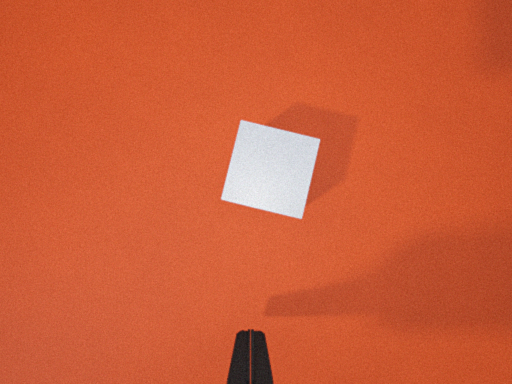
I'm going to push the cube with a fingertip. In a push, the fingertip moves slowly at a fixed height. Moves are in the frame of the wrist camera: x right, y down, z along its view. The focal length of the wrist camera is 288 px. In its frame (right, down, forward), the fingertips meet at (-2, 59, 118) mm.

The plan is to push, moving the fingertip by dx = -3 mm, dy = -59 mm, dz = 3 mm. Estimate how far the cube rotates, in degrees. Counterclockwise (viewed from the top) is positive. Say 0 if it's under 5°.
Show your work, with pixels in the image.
The push goes from (250, 336) to (243, 191).
In the image, it goes mostly up.
The center of mass is at (268, 173).
The push's line passes left of the center of mass.
Pushing up, left of the center of mass, turns it clockwise.
Answer: -13

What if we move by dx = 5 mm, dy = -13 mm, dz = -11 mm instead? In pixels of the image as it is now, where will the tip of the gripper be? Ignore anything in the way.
(263, 315)
